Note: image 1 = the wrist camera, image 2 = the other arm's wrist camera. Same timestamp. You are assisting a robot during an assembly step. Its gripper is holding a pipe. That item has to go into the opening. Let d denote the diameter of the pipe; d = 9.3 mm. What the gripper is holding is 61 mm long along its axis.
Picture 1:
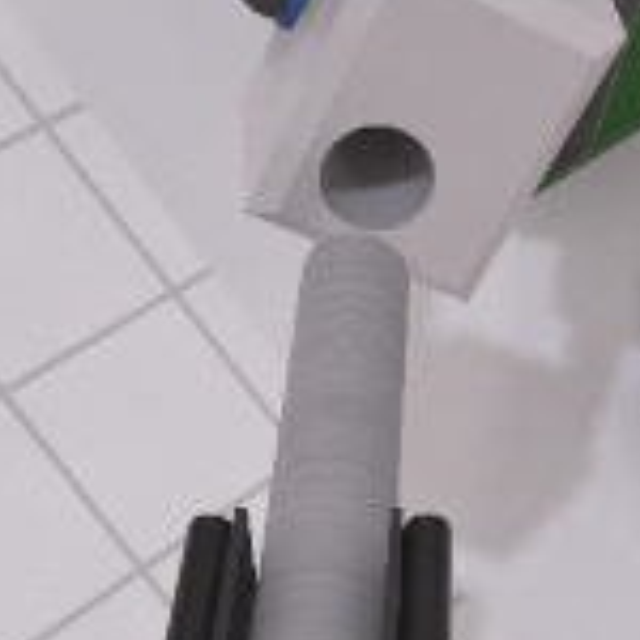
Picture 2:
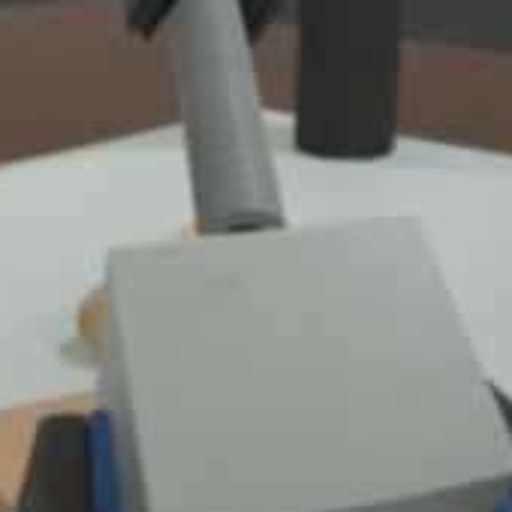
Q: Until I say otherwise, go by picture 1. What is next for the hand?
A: Tilt the pipe's back end 6 degrees to the right, pivoting on its leading end. Shift the pipe 3.0 mm to the right. Then guide it straight in.

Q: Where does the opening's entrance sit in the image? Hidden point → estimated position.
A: (377, 179)

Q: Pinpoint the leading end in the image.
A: (355, 279)

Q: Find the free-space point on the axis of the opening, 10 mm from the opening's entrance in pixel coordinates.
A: (384, 234)

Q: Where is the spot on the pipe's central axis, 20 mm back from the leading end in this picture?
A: (341, 418)

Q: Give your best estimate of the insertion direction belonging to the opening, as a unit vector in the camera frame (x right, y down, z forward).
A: [-0.11, -0.68, 0.73]

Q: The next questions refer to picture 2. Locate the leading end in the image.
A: (243, 240)

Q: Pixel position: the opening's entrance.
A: (258, 358)

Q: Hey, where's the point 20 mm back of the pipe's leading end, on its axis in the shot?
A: (222, 115)

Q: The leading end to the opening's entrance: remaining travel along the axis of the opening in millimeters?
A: 16.1 mm

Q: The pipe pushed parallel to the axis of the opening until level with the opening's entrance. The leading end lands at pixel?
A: (278, 367)

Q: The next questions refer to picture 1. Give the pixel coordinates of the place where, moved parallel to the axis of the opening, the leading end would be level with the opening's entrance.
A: (346, 187)

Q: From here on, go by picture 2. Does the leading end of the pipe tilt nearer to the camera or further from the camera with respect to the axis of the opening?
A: nearer

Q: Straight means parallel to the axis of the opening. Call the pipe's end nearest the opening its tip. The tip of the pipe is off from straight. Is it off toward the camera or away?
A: toward
